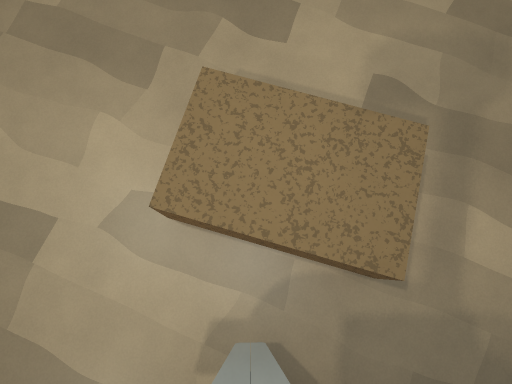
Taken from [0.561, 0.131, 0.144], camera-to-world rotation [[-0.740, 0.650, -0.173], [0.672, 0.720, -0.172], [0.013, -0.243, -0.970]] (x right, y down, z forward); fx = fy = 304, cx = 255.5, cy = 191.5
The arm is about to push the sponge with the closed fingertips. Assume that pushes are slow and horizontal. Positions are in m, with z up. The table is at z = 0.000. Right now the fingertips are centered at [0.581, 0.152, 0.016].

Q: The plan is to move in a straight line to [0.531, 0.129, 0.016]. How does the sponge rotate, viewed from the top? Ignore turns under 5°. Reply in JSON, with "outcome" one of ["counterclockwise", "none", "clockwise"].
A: {"outcome": "counterclockwise"}

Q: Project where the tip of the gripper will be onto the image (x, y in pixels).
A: [300, 215]

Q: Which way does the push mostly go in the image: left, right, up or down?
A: up

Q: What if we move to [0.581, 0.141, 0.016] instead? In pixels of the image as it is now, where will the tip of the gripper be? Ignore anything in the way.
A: [232, 323]

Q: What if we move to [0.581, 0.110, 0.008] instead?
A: [186, 263]
